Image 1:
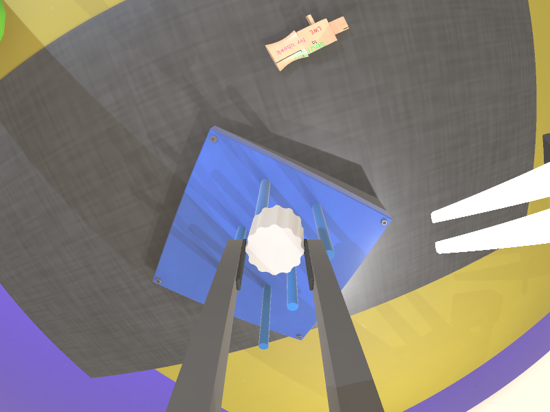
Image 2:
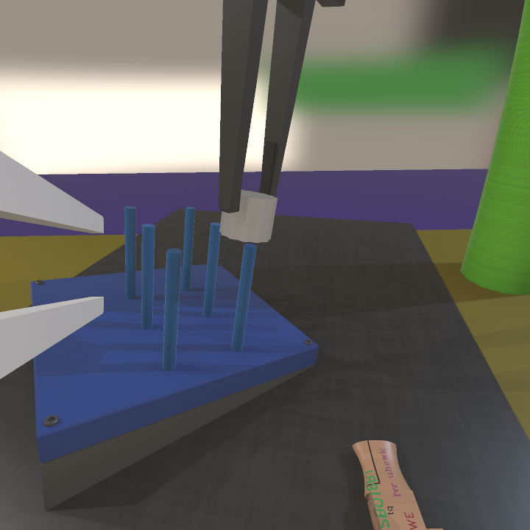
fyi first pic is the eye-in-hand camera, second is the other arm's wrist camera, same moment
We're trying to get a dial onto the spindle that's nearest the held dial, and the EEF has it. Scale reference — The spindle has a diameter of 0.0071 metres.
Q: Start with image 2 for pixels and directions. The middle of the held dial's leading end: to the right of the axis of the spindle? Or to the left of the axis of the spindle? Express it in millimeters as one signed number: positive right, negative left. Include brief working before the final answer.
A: Leading end at (245,235), spindle at (250,245)
Gap along the axis ≈ 8.2 mm
Pushed straight on, it lands at (243,250)
Its miss has a component of 6.5 px left
Scale that way ≈ 1.84 px/mm
Offset = 6.5 / 1.84 = 3.5 mm
Answer: -3.5

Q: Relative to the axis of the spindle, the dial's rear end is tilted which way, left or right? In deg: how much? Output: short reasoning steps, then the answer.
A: Leading end at (245,235)
20 mm back along its center line: (250,196)
If it were straight, that would be at (250,197)
The difference has a component of 0.8 px right
At about 2.0 px/mm, that's 0.8 / 2.0 = 0.4 mm
Its rear end leans asin(0.4 / 20) = 1° that way, so its leading end points left
Answer: 1 deg right

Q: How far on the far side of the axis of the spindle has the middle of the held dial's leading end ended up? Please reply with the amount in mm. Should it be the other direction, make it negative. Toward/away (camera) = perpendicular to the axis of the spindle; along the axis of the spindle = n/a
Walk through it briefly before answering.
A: Image 2: leading end at (245,235), spindle at (250,245)
Image 1: leading end at (277,229), spindle at (259,224)
Let g be the gap along the axis, d the offset away from image 2's camera, and s the offset to the right in image 2
s ≈ -3.5 mm
In image 2 it looks 5.0 mm out along the axis: 0.95 g + 0.31 d = 5.0
In image 1 it looks 9.4 mm across the axis (right is positive): -0.78 d - 0.63 s = 9.4
Solving: g = 8.3 mm, d = -9.2 mm
Answer: -9.2
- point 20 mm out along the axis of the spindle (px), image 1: (256,242)
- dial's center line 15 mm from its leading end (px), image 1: (275,243)
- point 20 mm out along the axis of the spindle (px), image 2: (255,210)
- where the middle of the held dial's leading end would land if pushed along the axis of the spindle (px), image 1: (277,222)

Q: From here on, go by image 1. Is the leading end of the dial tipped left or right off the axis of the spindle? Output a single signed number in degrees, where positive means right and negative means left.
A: 3
